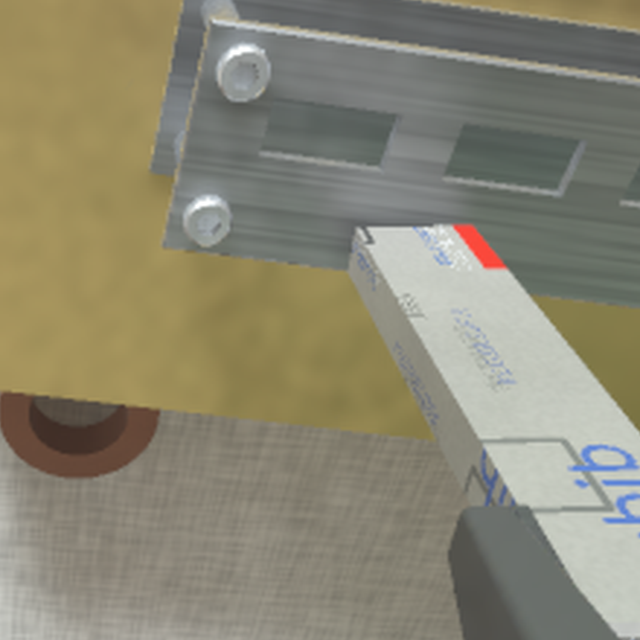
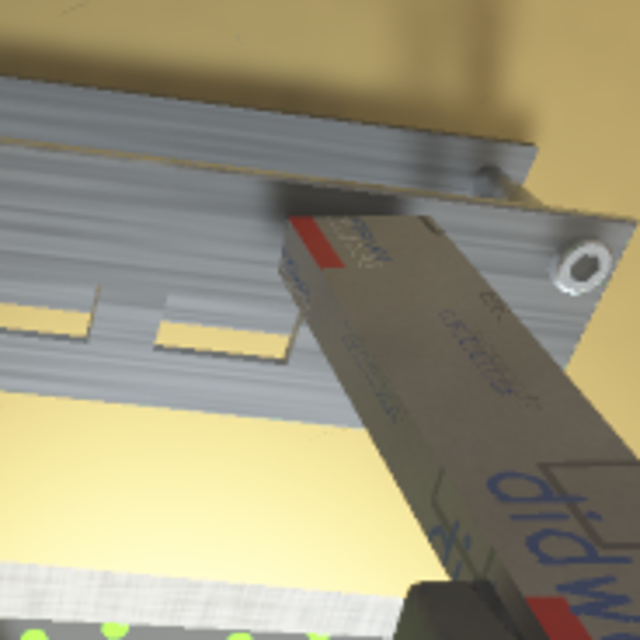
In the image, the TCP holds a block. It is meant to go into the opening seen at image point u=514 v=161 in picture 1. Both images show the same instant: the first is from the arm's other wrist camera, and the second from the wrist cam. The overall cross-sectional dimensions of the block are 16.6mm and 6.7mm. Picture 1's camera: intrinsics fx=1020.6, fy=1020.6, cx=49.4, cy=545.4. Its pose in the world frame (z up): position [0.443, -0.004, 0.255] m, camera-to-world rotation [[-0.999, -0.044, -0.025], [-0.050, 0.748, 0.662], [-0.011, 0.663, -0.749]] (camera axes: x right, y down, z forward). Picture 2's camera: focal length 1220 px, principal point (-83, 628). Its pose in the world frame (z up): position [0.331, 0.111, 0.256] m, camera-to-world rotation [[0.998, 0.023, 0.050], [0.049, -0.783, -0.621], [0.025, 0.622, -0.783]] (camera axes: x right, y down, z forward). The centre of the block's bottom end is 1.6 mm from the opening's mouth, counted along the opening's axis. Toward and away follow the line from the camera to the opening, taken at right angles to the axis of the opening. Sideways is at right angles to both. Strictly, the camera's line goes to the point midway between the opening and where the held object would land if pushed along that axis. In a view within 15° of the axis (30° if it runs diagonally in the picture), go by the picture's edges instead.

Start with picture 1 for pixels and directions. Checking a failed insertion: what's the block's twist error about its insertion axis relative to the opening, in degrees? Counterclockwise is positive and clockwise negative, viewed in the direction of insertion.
8°

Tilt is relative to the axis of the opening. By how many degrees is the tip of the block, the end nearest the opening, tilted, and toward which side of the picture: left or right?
2° to the left

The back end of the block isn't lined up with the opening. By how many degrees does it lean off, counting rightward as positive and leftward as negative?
+2°

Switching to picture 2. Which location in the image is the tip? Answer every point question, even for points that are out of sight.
(350, 241)

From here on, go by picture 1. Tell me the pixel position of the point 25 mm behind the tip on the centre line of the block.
(461, 329)

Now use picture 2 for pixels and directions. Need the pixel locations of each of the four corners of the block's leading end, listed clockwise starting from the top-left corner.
(292, 222), (418, 219), (408, 260), (284, 262)

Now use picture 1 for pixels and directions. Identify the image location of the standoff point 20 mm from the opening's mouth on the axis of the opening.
(567, 222)

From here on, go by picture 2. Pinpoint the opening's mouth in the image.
(229, 329)

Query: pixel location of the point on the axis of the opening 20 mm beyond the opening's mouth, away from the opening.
(268, 405)

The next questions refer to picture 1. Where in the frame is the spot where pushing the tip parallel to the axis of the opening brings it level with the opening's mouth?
(404, 241)

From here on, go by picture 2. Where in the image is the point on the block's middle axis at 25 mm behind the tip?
(418, 337)

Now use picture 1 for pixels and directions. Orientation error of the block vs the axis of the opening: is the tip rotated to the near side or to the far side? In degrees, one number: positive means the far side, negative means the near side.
0

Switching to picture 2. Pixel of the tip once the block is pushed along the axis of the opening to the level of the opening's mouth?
(346, 236)

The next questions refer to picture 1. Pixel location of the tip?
(407, 246)

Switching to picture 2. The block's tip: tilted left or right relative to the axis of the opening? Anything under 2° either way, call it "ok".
ok

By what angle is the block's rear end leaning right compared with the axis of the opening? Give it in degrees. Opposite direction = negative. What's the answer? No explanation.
-1

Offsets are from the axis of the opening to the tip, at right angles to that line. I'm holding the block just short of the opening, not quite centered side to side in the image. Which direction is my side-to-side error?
Rightward.

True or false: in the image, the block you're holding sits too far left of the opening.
False
